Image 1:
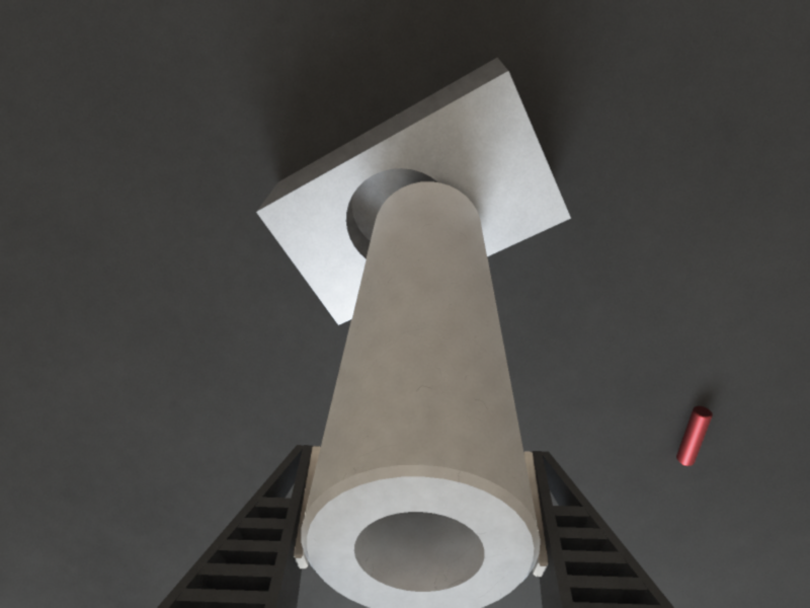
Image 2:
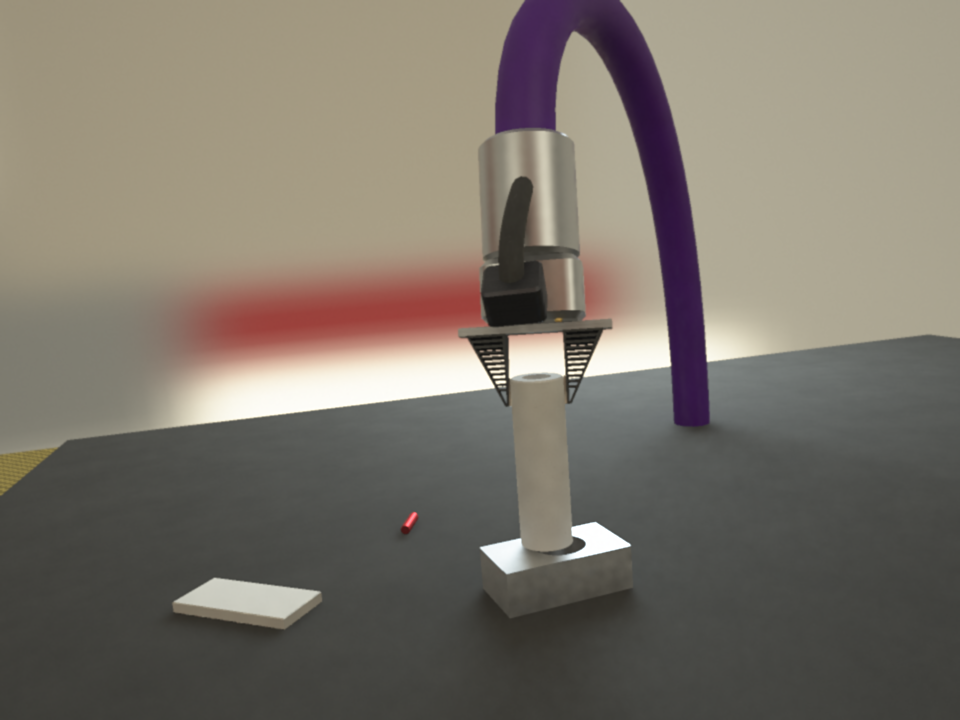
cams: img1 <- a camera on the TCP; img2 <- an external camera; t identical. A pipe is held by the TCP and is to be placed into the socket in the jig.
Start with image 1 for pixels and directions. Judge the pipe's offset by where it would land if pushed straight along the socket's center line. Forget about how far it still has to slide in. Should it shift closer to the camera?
Yes
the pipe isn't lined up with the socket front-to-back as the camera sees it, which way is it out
back, away from the camera
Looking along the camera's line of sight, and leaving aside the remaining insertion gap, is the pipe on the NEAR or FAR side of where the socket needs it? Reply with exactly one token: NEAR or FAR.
FAR
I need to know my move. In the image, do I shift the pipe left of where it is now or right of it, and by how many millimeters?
Left of it, 8.7 mm
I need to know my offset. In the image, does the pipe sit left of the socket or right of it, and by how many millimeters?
Right of it, 8.7 mm
